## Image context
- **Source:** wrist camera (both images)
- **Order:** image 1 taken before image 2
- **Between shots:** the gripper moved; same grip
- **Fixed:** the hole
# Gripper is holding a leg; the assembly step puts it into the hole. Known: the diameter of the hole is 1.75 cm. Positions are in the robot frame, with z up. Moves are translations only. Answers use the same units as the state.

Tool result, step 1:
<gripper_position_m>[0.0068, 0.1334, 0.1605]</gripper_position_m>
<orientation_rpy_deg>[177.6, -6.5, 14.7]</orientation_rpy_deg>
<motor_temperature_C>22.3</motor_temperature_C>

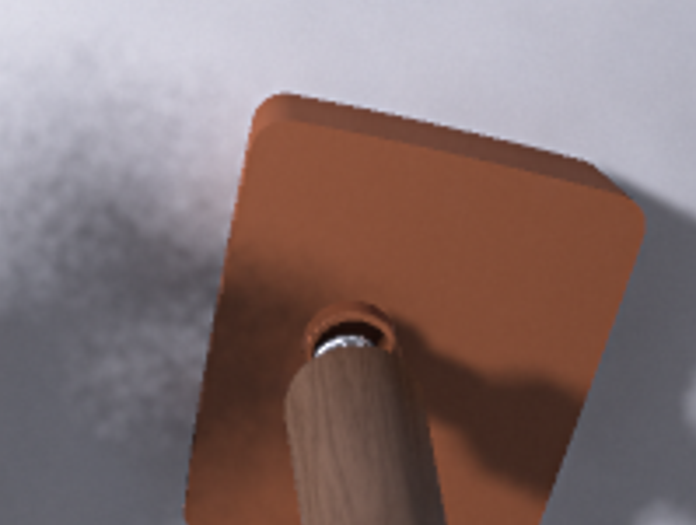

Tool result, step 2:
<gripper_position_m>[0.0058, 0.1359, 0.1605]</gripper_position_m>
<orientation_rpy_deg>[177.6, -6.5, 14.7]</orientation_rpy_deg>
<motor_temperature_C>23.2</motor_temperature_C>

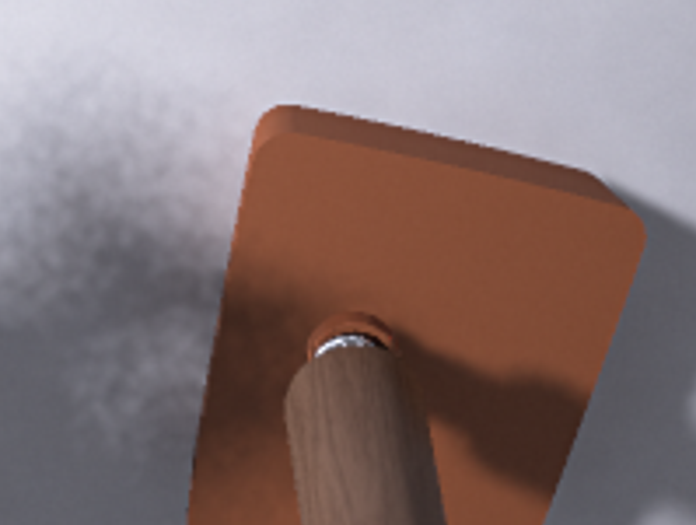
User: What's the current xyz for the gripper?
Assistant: [0.0058, 0.1359, 0.1605]
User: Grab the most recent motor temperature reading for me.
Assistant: 23.2 C
